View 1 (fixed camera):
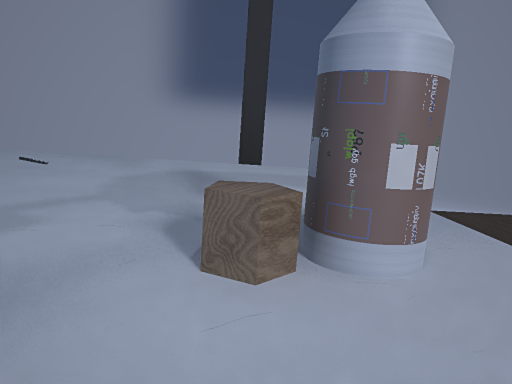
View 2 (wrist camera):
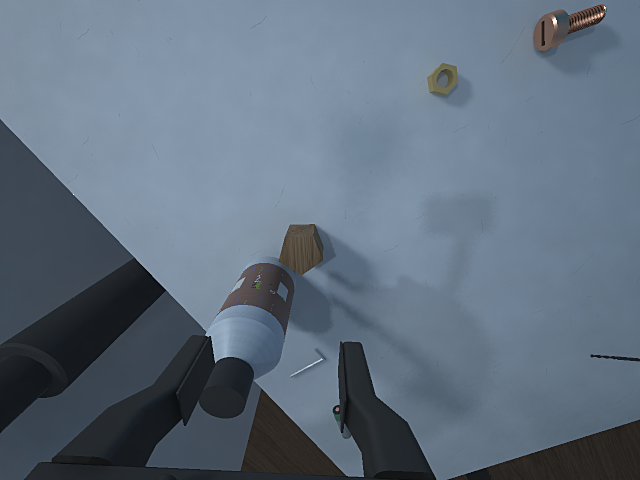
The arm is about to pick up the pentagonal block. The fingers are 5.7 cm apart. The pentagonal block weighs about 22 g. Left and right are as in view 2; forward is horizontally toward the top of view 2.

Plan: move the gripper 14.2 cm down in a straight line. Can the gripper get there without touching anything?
Yes.
